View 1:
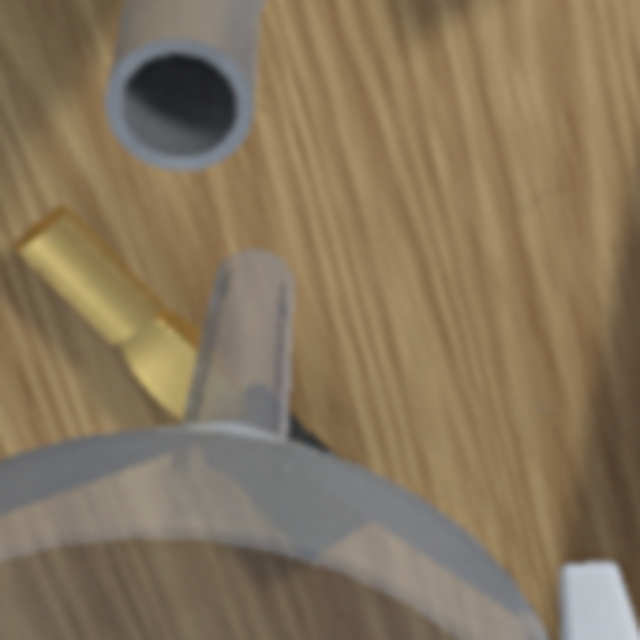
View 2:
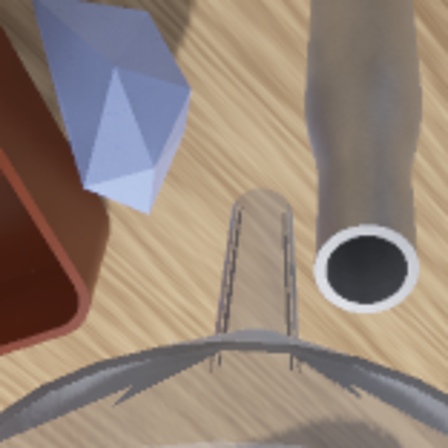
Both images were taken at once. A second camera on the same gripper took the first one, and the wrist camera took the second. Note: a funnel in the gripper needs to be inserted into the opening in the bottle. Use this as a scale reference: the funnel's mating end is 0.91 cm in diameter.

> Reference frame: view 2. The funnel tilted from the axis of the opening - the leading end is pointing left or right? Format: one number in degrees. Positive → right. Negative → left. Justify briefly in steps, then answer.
Leading end at (261, 215)
30 mm back along its center line: (255, 370)
If it were straight, that would be at (245, 375)
The difference has a component of 9.5 px right
At about 9.94 px/mm, that's 9.5 / 9.94 = 1.0 mm
Its tail end leans asin(1.0 / 30) = 2° that way, so its leading end points left
So: -2
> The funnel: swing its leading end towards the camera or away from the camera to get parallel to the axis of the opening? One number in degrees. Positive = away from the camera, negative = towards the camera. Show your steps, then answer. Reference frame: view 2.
If it were straight, the funnel would be seen about 32° from end-on
It's seen about 30° from end-on
Its tail end leans 32 - 30 = 2° towards the camera, so its leading end points away from the camera
So: -2
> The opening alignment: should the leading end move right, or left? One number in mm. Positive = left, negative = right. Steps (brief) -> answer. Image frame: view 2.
Leading end at (261, 215), opening at (366, 270)
Gap along the axis ≈ 5.1 mm
Pushed straight in, it lands at (264, 193)
Its miss has a component of 105.1 px left
Scale that way ≈ 7.97 px/mm
Offset = 105.1 / 7.97 = 13.2 mm
So: -13.2
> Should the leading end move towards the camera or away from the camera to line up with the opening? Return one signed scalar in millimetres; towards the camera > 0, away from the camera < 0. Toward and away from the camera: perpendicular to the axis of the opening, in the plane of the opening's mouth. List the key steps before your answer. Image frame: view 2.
View 2: leading end at (261, 215), opening at (366, 270)
View 1: leading end at (254, 282), opening at (179, 105)
Let g be the gap along the axis, d the offset away from view 2's camera, and s the offset to the right in view 2
s ≈ -13.2 mm
In view 2 it looks -6.9 mm out along the axis: 0.56 g + 0.83 d + 0.06 s = -6.9
In view 1 it looks 15.2 mm out along the axis: 0.45 g - 0.85 d - 0.29 s = 15.2
Solving: g = 5.0 mm, d = -10.7 mm
So: -10.7
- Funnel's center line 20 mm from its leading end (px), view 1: (237, 405)
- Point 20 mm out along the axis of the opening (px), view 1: (164, 213)
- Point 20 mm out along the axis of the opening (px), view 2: (368, 368)
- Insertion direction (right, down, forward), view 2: [0.05, -0.71, 0.71]
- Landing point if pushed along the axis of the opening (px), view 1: (256, 255)
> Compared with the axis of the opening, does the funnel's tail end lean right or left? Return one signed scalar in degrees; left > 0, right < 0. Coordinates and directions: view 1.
2
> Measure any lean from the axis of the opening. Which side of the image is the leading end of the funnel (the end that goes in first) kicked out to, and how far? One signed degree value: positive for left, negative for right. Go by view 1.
-2°
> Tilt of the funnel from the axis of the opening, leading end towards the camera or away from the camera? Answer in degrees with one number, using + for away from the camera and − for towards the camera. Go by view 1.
-1
